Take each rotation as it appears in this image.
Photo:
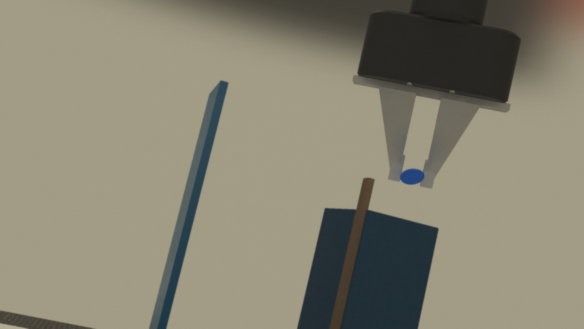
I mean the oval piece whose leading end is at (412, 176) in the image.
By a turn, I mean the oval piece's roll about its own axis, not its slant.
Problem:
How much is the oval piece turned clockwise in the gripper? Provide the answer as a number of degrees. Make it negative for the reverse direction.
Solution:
-19
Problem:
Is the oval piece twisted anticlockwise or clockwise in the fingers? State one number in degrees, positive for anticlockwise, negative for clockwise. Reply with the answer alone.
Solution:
19
